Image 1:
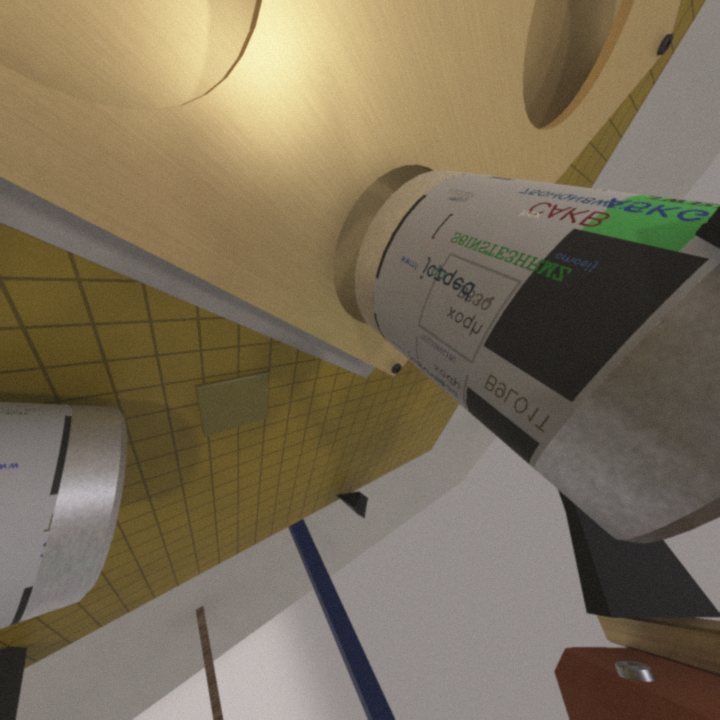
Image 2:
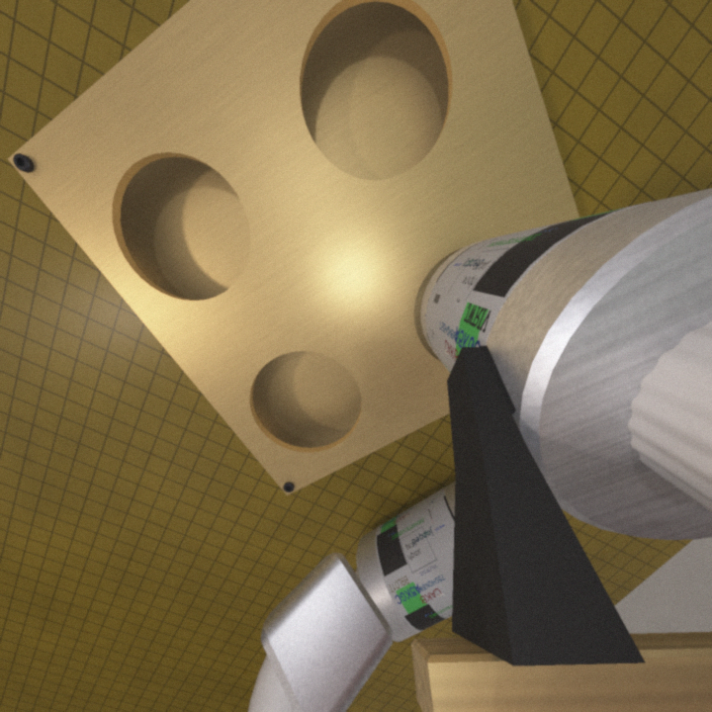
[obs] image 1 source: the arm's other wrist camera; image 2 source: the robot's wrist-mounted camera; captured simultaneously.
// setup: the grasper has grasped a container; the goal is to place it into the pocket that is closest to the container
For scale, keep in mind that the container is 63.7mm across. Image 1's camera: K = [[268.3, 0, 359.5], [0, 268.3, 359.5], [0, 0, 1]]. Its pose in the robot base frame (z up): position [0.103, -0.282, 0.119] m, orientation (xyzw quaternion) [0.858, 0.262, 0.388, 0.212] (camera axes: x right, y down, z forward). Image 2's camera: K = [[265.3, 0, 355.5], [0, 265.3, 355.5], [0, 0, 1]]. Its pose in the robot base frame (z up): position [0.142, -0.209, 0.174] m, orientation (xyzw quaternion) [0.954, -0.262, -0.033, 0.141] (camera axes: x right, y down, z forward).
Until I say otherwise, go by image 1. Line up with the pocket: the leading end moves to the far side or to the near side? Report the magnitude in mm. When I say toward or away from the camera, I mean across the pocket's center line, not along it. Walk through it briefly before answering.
Image 1: leading end at (419, 264), pocket at (399, 257)
Image 2: leading end at (485, 309), pocket at (475, 310)
Let g be the gap along the axis, d the offset away from image 1's camera, and s the offset downward in image 1
s ≈ -1.1 mm
In image 1 it looks 8.6 mm out along the axis: 0.73 g + 0.69 d = 8.6
In image 2 it looks -1.6 mm across the axis (down is positive): -0.88 d + 0.47 s = -1.6
Solving: g = 10.6 mm, d = 1.2 mm
Answer: 1.2 mm to the near side
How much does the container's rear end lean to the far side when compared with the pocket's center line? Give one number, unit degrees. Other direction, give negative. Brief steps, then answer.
If it were straight, the container would be seen about 51° from end-on
It's seen about 47° from end-on
Its rear end leans 51 - 47 = 4° to the near side, so its leading end points to the far side
Answer: -4
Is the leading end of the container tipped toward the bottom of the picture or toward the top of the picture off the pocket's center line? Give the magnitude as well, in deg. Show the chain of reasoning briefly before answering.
Leading end at (419, 264)
50 mm back along its center line: (534, 320)
If it were straight, that would be at (536, 324)
The difference has a component of 2.4 px toward the top of the picture
At about 3.79 px/mm, that's 2.4 / 3.79 = 0.6 mm
Its rear end leans asin(0.6 / 50) = 1° that way, so its leading end points toward the bottom of the picture
Answer: 1° down
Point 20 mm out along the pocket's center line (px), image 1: (432, 275)
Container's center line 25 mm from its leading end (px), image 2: (512, 319)
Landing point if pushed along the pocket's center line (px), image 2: (476, 307)
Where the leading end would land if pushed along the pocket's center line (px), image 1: (402, 256)
